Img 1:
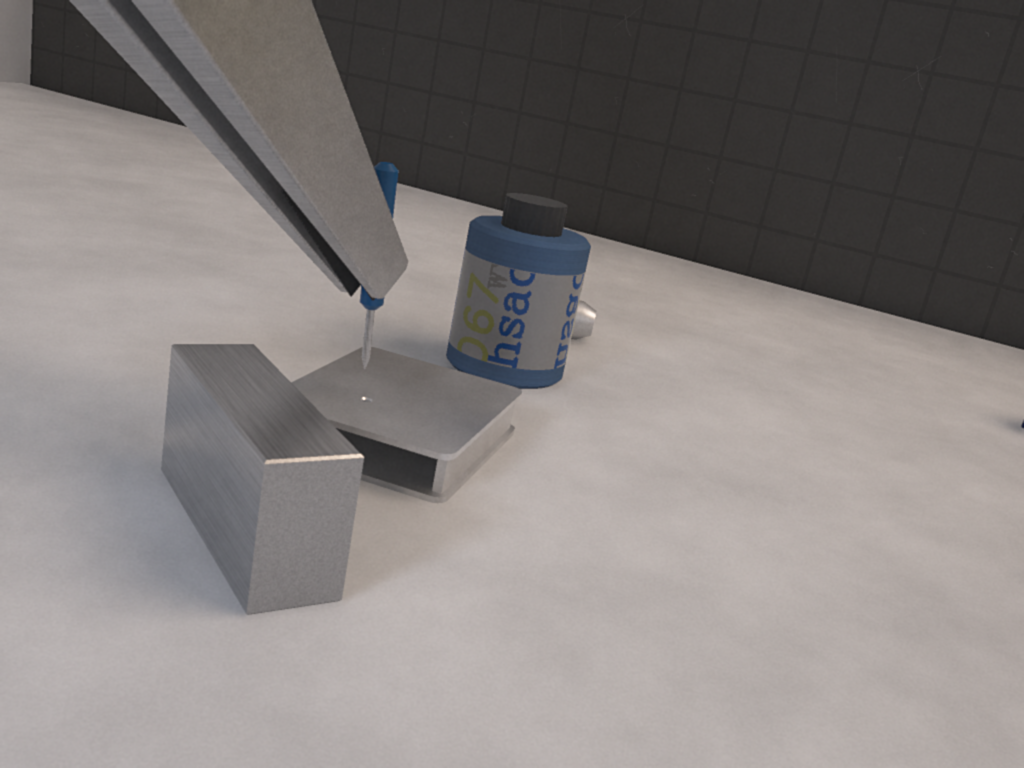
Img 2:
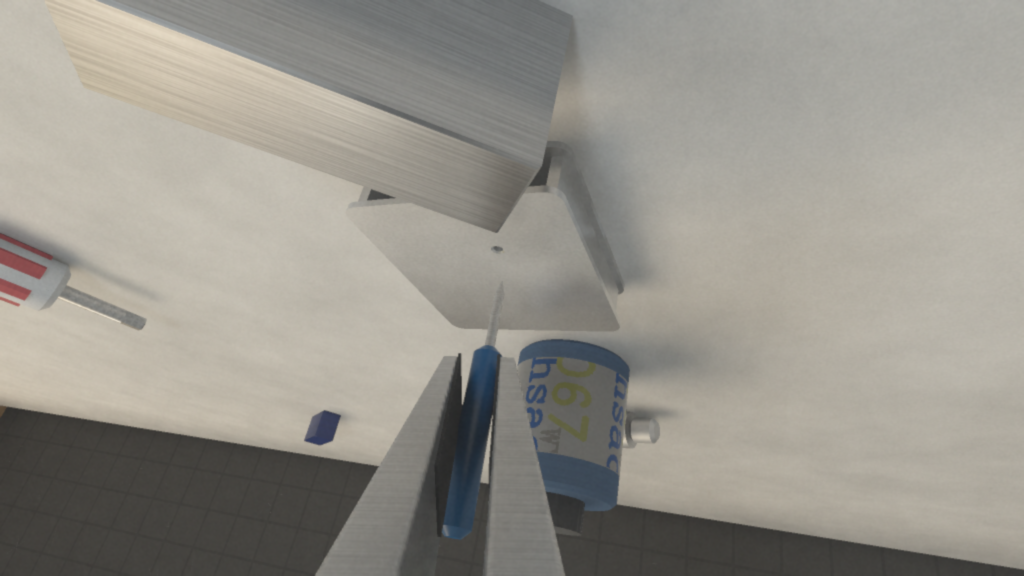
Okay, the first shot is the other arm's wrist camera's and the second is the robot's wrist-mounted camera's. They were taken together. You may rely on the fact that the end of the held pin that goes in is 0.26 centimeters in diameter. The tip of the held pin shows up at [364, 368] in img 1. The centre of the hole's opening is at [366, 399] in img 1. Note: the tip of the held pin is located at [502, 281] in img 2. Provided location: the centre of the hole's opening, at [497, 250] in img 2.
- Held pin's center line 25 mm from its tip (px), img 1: [372, 292]
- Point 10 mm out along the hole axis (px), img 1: [371, 370]
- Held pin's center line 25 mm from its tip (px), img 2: [485, 366]
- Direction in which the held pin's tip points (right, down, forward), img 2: [0.16, -0.86, 0.49]
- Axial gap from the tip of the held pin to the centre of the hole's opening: 9.4 mm
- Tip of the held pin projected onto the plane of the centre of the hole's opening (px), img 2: [508, 252]
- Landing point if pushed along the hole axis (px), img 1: [360, 396]

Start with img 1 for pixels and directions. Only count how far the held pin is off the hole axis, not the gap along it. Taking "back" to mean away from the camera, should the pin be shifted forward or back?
forward

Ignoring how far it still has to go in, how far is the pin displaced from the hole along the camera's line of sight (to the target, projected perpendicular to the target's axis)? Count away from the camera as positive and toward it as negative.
+2.3 mm

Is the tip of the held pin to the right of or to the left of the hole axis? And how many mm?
2.1 mm left

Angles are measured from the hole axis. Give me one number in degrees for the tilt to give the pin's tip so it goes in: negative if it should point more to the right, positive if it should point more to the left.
+2°

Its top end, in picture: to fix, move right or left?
right
